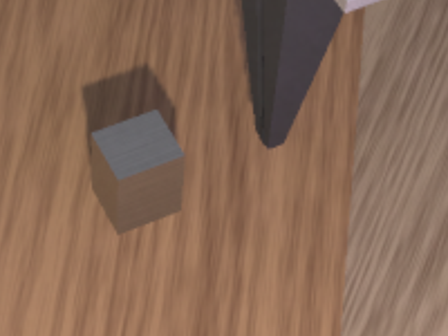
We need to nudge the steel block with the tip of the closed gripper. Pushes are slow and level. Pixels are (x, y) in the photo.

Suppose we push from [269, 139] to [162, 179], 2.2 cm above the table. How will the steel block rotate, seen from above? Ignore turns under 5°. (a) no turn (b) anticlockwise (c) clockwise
c
